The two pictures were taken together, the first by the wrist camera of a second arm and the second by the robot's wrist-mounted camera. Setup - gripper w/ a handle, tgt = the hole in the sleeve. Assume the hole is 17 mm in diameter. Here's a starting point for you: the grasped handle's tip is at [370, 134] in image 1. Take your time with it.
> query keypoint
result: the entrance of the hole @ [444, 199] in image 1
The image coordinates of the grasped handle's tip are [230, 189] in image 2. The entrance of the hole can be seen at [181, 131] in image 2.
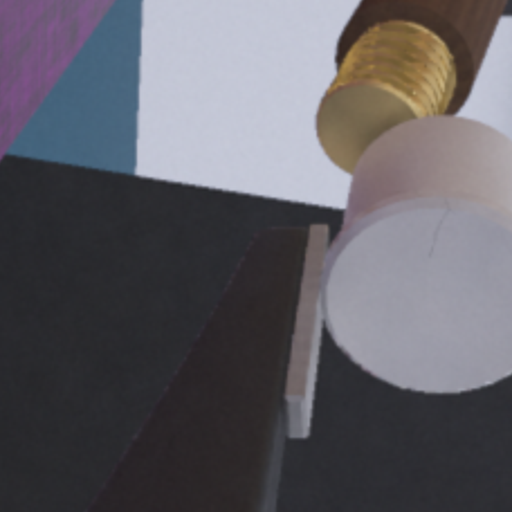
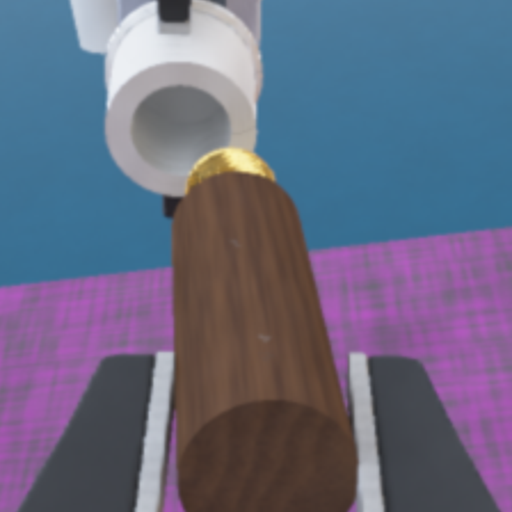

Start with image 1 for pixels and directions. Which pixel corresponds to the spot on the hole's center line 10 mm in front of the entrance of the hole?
[446, 163]

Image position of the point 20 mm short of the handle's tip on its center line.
[404, 65]

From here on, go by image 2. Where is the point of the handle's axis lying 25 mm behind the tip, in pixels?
[238, 245]

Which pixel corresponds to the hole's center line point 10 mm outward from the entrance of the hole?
[179, 160]

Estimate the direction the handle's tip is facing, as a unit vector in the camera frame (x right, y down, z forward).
[-0.09, -0.45, 0.89]

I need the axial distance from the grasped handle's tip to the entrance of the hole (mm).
2.5

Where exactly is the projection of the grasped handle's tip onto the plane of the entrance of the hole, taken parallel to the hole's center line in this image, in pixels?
[230, 182]

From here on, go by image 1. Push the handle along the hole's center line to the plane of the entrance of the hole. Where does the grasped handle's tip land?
[369, 143]

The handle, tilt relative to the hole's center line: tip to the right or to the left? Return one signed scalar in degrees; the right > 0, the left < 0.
-10

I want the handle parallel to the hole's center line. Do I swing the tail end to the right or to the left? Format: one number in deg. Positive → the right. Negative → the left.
-10

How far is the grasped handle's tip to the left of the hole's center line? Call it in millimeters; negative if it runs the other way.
10.7

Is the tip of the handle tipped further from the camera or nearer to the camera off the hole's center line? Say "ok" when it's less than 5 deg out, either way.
ok

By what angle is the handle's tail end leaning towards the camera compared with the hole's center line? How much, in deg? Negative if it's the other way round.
3

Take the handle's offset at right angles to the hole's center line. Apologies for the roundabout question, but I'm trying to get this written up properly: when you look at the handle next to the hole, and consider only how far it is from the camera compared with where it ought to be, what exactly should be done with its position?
Move it farther from the camera
